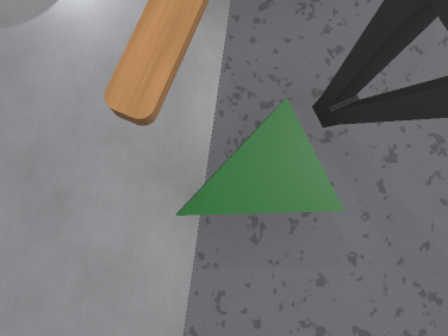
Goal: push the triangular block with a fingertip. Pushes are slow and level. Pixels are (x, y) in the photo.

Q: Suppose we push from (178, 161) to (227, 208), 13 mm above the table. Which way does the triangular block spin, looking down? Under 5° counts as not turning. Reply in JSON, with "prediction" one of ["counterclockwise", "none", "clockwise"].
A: {"prediction": "counterclockwise"}
